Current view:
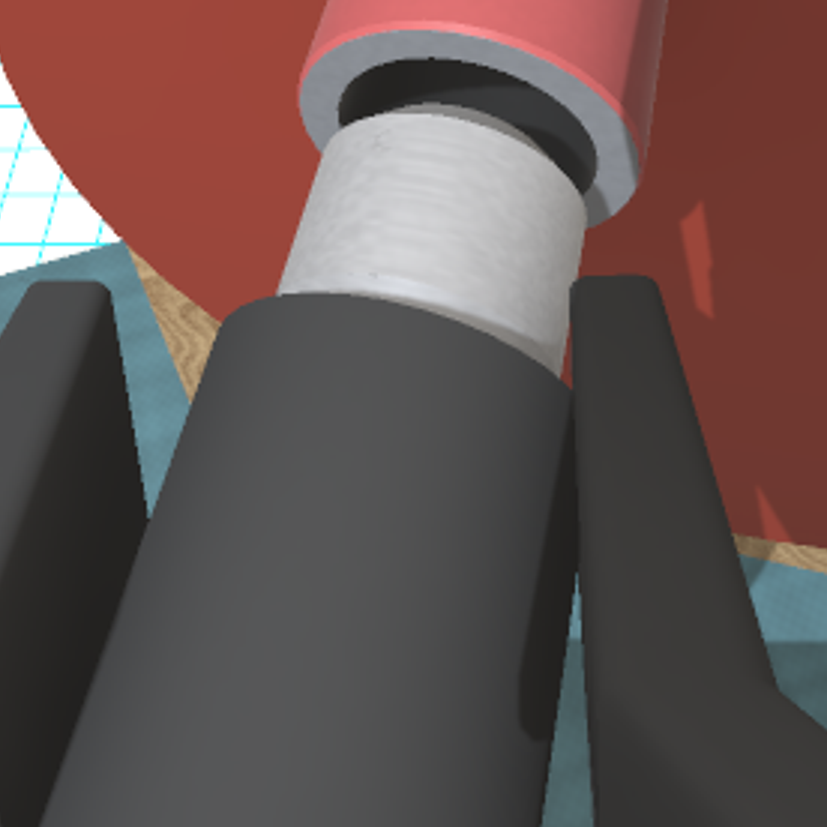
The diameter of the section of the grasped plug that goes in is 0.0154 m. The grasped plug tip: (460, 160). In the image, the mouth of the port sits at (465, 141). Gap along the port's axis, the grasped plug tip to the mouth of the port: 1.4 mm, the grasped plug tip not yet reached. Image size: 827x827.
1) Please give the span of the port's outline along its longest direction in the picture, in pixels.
266
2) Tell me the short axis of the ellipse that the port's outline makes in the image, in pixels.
146
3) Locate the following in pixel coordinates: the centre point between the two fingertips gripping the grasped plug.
(350, 428)
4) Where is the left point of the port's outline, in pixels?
(338, 105)
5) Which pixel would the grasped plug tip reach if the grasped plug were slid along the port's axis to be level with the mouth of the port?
(465, 140)
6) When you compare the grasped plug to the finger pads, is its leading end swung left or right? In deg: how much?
12.0 deg right
